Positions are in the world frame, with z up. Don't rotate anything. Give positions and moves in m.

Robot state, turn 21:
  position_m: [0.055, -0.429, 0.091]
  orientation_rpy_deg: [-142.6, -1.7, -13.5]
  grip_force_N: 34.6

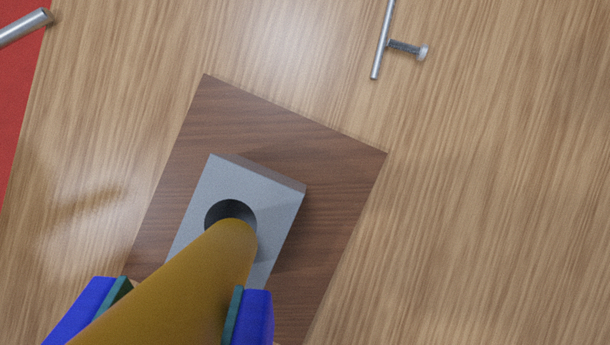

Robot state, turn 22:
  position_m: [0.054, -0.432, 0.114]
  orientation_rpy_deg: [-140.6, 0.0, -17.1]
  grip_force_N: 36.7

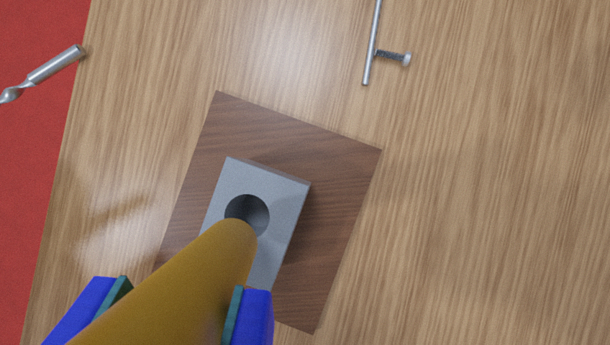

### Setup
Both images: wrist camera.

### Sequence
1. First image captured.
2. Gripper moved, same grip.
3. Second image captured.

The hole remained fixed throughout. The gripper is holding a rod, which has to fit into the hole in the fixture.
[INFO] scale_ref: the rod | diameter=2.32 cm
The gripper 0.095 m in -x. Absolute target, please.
[-0.041, -0.432, 0.114]
